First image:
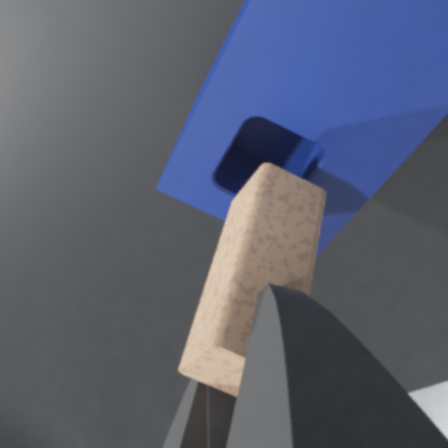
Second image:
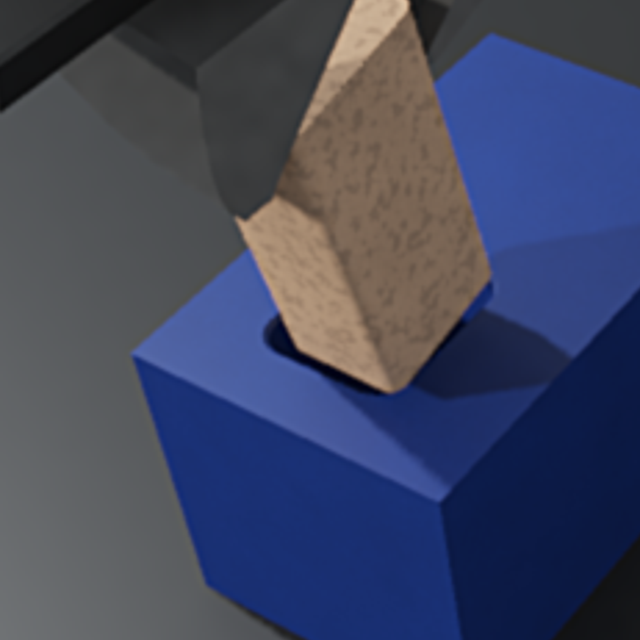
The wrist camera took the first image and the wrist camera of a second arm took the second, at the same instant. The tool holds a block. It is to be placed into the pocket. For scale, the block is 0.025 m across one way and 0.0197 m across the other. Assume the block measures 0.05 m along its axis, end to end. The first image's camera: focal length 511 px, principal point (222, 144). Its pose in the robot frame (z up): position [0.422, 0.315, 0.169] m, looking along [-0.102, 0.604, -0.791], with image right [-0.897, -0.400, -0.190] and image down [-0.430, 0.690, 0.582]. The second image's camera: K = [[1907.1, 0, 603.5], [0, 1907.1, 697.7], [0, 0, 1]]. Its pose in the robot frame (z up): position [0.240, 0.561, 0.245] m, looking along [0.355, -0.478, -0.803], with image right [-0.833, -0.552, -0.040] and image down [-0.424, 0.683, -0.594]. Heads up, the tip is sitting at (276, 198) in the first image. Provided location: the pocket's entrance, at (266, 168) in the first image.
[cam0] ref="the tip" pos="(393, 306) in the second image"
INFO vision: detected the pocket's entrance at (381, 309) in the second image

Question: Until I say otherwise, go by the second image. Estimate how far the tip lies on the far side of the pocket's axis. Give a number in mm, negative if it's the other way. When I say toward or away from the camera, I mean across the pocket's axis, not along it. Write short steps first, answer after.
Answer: The second image: tip at (393, 306), pocket at (381, 309)
The first image: tip at (276, 198), pocket at (266, 168)
Let g be the gap along the axis, d the offset away from the second image's camera, and s the offset to the right in the second image
s ≈ 1.8 mm
In the second image it looks 0.1 mm out along the axis: 0.75 g + 0.66 d = 0.1
In the first image it looks 7.9 mm out along the axis: 0.63 g - 0.7 d - 0.34 s = 7.9
Solving: g = 6.0 mm, d = -6.7 mm
Answer: -6.7
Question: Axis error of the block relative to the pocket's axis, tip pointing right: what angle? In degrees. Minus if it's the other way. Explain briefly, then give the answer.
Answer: Tip at (393, 306)
30 mm back along its center line: (337, 162)
If it were straight, that would be at (364, 133)
The difference has a component of 31.5 px left
At about 7.69 px/mm, that's 31.5 / 7.69 = 4.1 mm
Its tail end leans asin(4.1 / 30) = 8° that way, so its tip points right
Answer: 8
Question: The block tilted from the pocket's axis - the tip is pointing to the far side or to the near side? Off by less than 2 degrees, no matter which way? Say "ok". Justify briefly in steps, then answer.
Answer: If it were straight, the block would be seen about 49° from end-on
It's seen about 41° from end-on
Its tail end leans 49 - 41 = 8° to the near side, so its tip points to the far side
Answer: far side
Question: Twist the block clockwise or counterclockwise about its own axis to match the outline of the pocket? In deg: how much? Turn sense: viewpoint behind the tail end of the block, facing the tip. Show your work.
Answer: Across its tip, its midline runs from (342, 370) to (443, 245)
Matched to the pocket, that would run from (343, 370) to (442, 244)
So it's rolled about 1° clockwise
Answer: counterclockwise, 1 degree
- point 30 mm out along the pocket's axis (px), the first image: (251, 244)
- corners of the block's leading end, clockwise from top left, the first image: (265, 160), (329, 192), (286, 231), (229, 204)
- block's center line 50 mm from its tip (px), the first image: (233, 374)
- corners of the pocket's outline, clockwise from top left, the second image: (254, 339), (377, 225), (505, 280), (385, 400)
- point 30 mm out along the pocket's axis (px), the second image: (351, 142)
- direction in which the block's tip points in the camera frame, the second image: [0.15, 0.44, 0.88]
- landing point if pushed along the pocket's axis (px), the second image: (398, 338)
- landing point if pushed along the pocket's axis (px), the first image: (278, 184)
